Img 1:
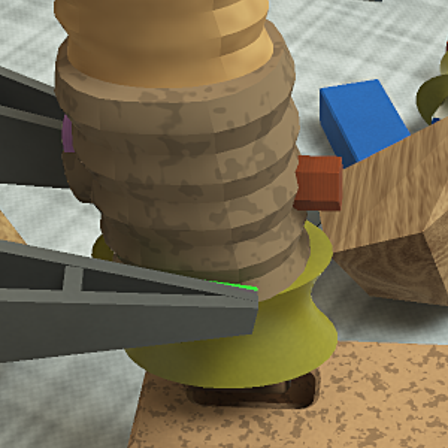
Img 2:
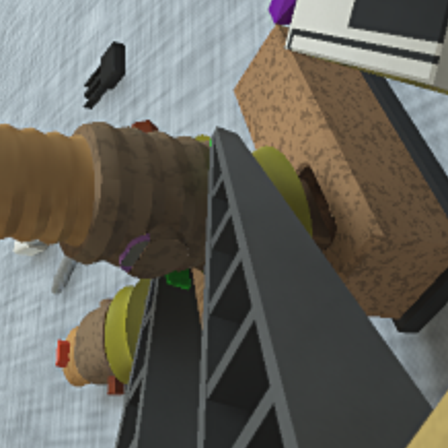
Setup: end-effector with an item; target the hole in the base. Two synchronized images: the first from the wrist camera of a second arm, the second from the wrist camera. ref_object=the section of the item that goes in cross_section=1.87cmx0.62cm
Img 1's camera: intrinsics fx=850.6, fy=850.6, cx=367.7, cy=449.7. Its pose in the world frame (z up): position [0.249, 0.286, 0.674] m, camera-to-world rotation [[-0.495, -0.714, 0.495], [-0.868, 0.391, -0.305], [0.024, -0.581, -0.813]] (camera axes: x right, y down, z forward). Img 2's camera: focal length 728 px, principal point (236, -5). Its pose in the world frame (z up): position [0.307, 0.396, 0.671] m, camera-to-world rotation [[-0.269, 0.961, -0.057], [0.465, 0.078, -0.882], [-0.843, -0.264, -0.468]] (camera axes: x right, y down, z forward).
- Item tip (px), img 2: (311, 216)
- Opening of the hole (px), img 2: (311, 206)
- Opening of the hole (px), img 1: (253, 384)
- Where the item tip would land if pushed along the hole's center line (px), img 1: (239, 381)
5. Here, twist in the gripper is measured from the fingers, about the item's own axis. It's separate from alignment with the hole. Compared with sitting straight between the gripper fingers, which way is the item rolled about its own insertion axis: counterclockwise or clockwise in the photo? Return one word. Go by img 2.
clockwise
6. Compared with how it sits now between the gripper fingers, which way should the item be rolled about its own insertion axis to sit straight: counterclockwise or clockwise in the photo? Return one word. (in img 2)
counterclockwise
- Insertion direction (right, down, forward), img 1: [-0.02, 0.58, 0.81]
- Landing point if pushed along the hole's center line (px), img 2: (314, 216)
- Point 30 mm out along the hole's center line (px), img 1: (236, 251)
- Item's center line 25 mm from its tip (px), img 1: (216, 270)
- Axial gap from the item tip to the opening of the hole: 0.7 mm
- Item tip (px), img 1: (238, 379)
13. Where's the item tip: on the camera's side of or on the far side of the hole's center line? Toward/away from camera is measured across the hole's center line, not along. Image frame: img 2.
Camera's side
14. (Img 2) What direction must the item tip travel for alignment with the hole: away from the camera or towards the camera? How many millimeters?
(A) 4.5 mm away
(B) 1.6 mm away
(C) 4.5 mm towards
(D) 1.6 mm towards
B
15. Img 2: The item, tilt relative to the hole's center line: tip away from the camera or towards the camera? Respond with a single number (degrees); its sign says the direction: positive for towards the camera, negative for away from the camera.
-1
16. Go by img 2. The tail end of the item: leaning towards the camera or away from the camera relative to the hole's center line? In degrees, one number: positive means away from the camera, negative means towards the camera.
-1
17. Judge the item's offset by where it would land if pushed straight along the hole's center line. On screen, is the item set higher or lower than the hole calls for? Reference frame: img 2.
lower
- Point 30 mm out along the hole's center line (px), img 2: (203, 189)
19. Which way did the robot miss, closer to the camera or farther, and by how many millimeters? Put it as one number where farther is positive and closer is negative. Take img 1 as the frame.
+1.0 mm
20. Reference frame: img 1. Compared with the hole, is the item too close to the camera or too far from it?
Too far
